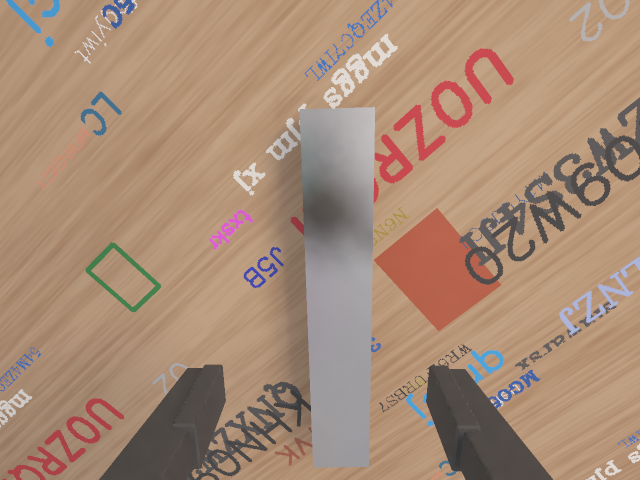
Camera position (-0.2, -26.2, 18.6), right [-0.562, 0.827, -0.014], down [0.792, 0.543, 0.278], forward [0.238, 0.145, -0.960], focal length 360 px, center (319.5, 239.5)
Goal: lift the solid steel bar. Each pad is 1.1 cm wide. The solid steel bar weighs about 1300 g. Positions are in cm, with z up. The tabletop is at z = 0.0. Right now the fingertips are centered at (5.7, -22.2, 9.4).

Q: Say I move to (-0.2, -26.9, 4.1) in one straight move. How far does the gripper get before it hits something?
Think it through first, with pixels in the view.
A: Path of the gripper's tip: (325, 383) to (310, 125)
Height above the table: 9.4 cm to 4.1 cm
Nothing is in the way.
Answer: All the way

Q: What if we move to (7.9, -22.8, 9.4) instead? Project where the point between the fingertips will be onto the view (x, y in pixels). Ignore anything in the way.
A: (270, 422)

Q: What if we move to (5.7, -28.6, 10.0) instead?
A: (119, 277)
